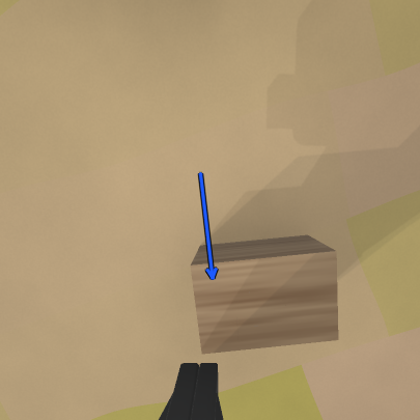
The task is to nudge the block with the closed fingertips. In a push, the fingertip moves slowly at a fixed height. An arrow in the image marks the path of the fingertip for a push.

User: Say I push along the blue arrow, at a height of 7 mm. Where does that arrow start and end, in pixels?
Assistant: From [200, 174] to [212, 277]

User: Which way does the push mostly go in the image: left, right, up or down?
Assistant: down

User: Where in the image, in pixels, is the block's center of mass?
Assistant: [261, 287]

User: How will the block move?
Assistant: It slides, and turns counterclockwise by about 35° (seen from above).
